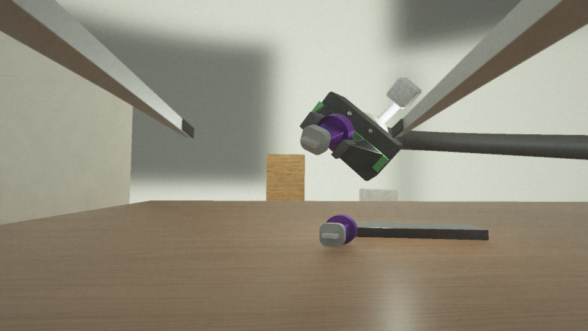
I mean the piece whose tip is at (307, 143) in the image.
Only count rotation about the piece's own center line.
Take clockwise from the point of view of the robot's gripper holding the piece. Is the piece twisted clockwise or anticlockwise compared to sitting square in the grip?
clockwise
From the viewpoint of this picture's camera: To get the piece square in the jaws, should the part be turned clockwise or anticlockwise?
clockwise
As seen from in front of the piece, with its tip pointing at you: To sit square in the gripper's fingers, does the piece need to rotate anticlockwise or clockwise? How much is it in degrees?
17.9° clockwise
